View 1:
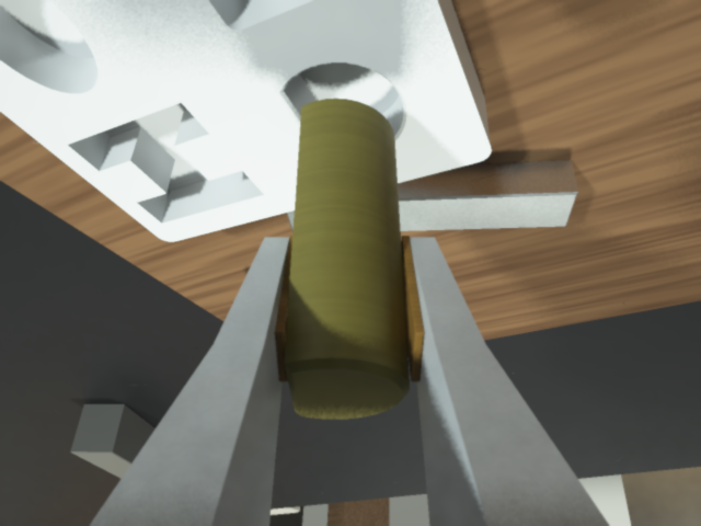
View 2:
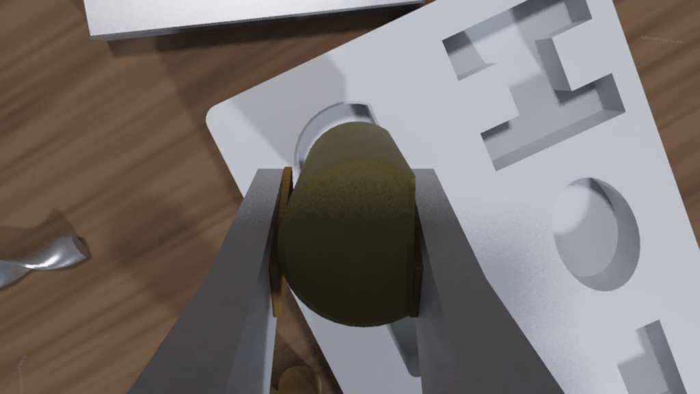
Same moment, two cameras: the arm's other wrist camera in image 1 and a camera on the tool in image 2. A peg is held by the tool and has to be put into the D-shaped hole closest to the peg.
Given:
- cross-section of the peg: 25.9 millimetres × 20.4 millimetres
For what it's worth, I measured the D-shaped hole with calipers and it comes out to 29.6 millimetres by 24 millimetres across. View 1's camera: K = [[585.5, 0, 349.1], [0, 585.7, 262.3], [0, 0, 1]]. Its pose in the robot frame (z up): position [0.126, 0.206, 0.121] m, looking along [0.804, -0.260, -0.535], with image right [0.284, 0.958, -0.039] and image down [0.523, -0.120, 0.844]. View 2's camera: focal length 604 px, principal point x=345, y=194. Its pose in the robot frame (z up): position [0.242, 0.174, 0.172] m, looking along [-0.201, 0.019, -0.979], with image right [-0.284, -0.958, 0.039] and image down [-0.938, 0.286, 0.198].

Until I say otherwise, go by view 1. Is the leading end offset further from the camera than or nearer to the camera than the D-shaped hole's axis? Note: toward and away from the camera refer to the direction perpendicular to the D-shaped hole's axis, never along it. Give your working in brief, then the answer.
Leading end at x=337, y=139, D-shaped hole at x=341, y=116
Gap along the axis ≈ 9.3 mm
Pushed straight in, it lands at x=339, y=110
Its miss has a component of 5.6 px nearer to the camera
Scale that way ≈ 3.18 px/mm
Offset = 5.6 / 3.18 = 1.8 mm
=> nearer

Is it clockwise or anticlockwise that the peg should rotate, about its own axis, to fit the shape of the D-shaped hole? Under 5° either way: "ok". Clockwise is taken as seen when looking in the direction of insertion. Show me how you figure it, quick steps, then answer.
Across its leading end, its midline runs from x=297, y=139 to x=377, y=139
Matched to the D-shaped hole, that would run from x=302, y=151 to x=374, y=127
So it's rolled about 25° clockwise
=> anticlockwise

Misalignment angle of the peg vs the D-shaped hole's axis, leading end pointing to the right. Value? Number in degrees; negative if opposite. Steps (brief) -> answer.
Leading end at x=337, y=139
50 mm back along its center line: x=334, y=341
If it were straight, that would be at x=323, y=343
The difference has a component of 10.6 px to the right
At about 5.58 px/mm, that's 10.6 / 5.58 = 1.9 mm
Its tail end leans asin(1.9 / 50) = 2° that way, so its leading end points to the left
=> -2

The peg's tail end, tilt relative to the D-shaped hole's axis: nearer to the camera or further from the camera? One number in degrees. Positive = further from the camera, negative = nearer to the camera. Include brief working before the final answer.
If it were straight, the peg would be seen about 46° from end-on
It's seen about 45° from end-on
Its tail end leans 46 - 45 = 1° nearer to the camera, so its leading end points further from the camera
=> -1
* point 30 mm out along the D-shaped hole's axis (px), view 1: x=334, y=218
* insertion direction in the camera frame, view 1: [0.04, -0.84, 0.54]
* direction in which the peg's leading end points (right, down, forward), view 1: [0.00, -0.83, 0.55]
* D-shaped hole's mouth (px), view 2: x=353, y=161
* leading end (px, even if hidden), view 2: x=357, y=173
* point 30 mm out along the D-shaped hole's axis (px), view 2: x=361, y=181
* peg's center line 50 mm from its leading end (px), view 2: x=362, y=229
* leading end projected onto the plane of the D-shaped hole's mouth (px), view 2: x=355, y=168

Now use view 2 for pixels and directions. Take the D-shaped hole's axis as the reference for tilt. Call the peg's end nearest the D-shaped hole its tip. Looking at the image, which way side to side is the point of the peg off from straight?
Right
